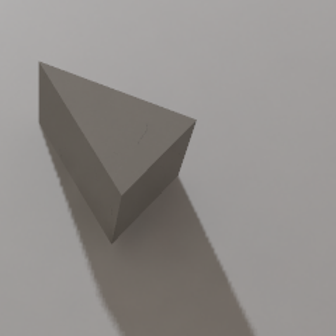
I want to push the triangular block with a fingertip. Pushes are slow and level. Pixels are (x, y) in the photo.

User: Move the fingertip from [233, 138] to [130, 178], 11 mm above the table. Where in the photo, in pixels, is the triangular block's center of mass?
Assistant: [113, 153]

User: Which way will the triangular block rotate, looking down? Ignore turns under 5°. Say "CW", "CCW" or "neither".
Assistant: CW
